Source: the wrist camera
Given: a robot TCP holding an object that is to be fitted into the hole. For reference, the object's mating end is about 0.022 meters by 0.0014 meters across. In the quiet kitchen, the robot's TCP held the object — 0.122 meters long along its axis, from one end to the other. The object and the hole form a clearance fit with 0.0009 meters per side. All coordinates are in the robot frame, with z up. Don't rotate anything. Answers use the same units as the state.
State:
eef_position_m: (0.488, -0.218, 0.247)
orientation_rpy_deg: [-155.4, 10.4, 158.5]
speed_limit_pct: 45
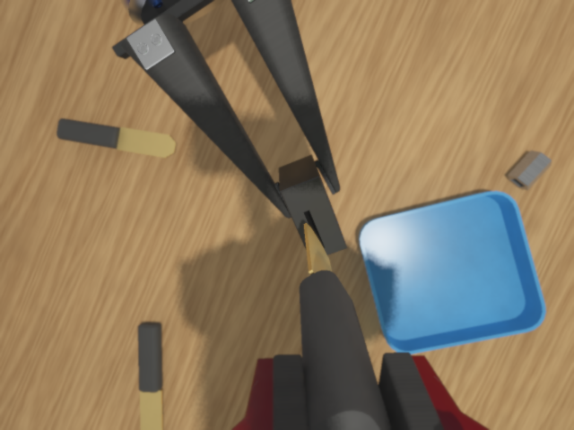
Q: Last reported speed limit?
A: 45%
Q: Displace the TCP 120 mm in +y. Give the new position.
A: (0.488, -0.098, 0.247)
